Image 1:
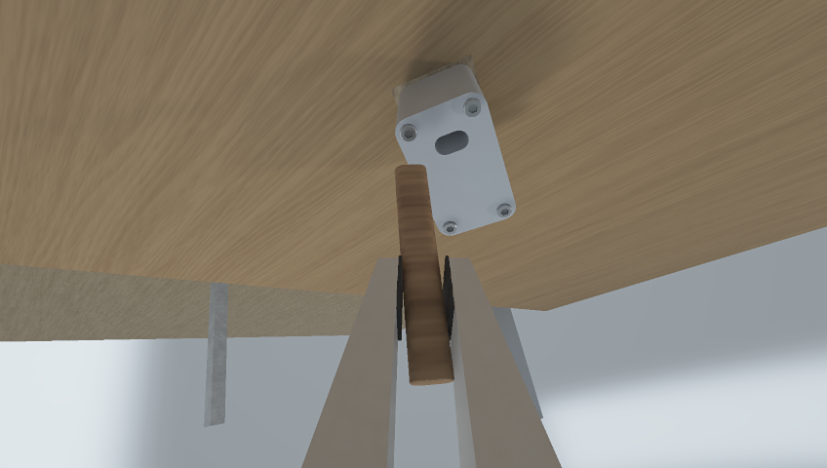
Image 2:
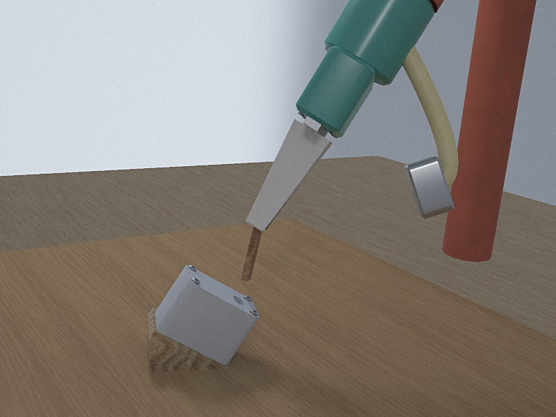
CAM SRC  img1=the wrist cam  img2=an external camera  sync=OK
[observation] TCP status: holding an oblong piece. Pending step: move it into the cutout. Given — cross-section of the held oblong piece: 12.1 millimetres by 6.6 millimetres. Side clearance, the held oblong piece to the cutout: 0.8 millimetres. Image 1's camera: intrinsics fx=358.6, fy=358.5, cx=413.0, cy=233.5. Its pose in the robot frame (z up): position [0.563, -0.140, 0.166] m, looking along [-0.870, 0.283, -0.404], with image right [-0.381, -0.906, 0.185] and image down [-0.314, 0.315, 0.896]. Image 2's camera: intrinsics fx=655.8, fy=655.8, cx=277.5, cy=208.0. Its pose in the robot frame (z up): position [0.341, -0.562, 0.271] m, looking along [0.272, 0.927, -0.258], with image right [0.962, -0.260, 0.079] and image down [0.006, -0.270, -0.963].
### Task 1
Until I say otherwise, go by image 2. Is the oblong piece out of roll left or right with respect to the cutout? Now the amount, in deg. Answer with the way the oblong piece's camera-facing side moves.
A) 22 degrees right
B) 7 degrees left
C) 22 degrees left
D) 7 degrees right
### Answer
C

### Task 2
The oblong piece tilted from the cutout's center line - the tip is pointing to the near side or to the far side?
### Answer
Far side

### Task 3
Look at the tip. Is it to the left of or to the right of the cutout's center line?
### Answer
Left

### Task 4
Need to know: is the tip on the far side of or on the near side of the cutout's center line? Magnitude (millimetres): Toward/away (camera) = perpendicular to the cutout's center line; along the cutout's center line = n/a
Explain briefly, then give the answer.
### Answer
Image 2: tip at (245, 278), cutout at (238, 300)
Image 1: tip at (410, 170), cutout at (451, 143)
Let g be the gap along the axis, d the offset away from image 2's camera, and s the offset to the right in image 2
s ≈ -4.7 mm
In image 2 it looks 16.5 mm out along the axis: 0.97 g + 0.26 d = 16.5
In image 1 it looks -17.1 mm across the axis (right is positive): -0.98 d + 0.2 s = -17.1
Solving: g = 12.6 mm, d = 16.5 mm
So: 16.5 mm to the far side

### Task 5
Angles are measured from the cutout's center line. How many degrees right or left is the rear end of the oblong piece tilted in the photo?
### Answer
19° left.

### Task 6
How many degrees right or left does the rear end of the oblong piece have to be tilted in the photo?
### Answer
19° right.
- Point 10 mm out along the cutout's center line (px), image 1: (453, 154)
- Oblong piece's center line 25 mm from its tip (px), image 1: (415, 224)
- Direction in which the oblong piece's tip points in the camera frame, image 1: [-0.08, -0.84, 0.54]
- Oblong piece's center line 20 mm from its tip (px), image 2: (251, 254)
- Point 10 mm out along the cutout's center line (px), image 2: (246, 289)
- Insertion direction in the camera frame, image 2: [-0.55, 0.83, 0.11]
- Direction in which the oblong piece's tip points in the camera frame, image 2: [-0.24, 0.96, 0.17]
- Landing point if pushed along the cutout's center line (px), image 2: (236, 292)
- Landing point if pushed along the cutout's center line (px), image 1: (410, 155)

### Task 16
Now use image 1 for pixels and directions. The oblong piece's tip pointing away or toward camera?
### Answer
toward

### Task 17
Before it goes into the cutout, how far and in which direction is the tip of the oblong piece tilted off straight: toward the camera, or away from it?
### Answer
20° toward the camera
